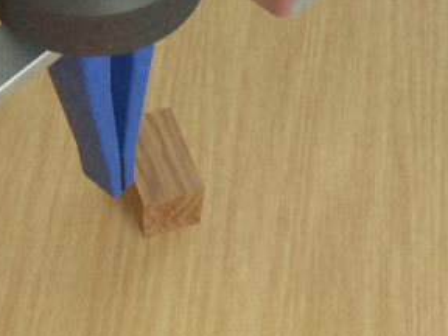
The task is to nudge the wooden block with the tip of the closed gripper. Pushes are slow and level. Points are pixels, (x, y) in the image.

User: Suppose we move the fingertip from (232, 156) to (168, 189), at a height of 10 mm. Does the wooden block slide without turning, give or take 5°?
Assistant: No
